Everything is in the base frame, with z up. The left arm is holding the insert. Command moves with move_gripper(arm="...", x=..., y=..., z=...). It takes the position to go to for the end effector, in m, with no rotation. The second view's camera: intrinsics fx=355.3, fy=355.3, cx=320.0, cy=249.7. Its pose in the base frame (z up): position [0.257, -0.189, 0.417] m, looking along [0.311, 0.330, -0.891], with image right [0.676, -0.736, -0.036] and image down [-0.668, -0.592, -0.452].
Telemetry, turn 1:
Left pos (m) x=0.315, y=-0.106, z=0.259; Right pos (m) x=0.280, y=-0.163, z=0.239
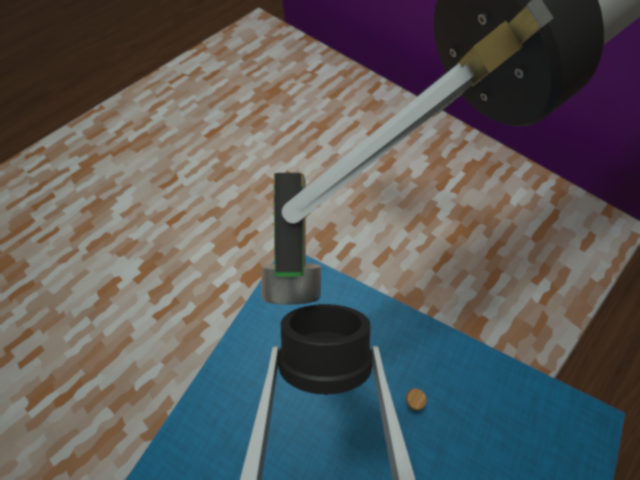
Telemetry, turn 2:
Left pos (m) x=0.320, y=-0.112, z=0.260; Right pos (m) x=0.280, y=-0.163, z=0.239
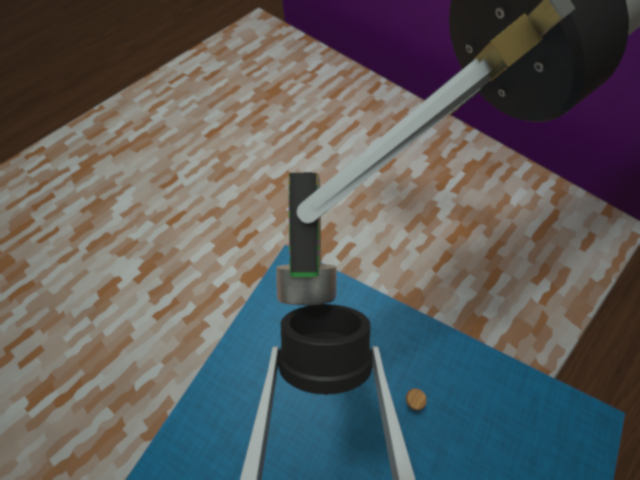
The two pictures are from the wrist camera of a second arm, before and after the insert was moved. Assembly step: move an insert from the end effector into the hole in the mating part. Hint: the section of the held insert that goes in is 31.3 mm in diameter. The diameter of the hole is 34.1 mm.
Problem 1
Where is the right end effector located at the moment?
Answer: x=0.280, y=-0.163, z=0.239
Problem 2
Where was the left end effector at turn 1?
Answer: x=0.315, y=-0.106, z=0.259
